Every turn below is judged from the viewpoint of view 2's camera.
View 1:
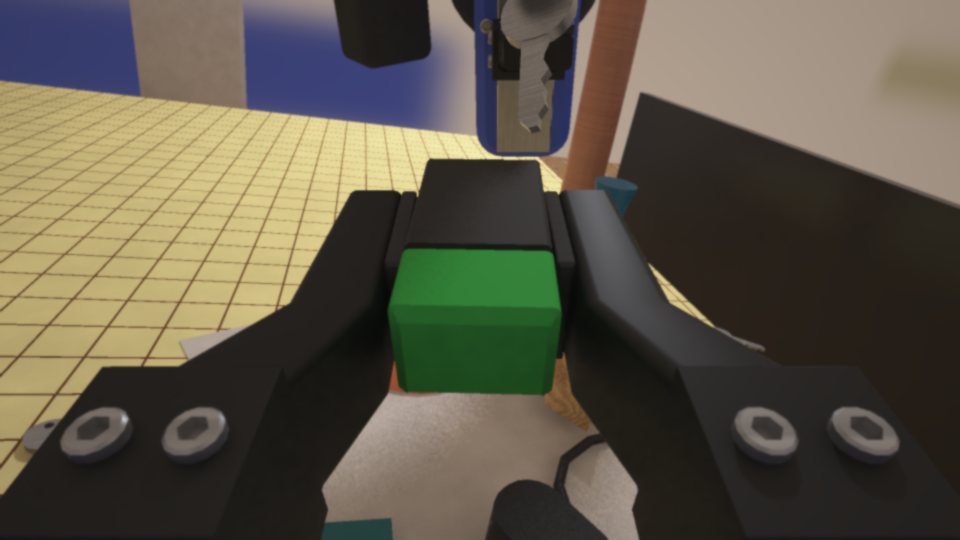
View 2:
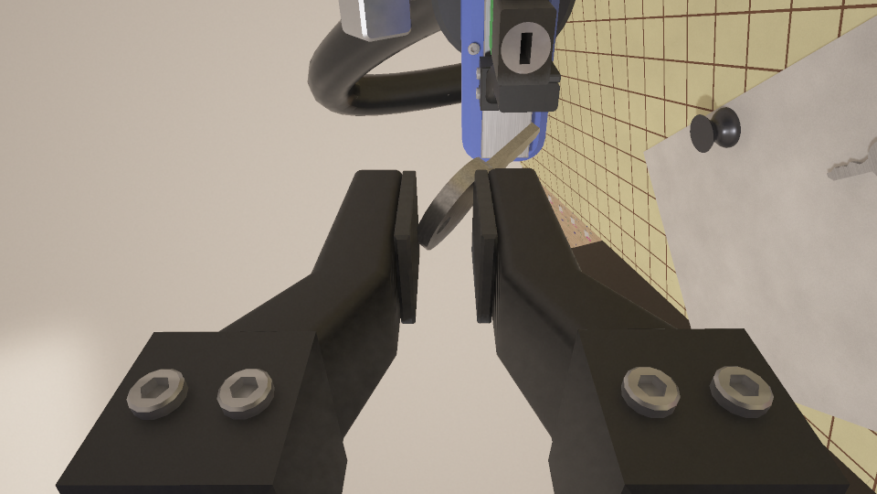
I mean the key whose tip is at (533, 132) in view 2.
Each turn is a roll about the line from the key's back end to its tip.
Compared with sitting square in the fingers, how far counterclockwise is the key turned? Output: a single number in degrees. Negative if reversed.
-24
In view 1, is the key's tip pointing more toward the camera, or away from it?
toward
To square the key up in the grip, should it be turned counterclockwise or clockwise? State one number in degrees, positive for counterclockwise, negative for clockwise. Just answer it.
24
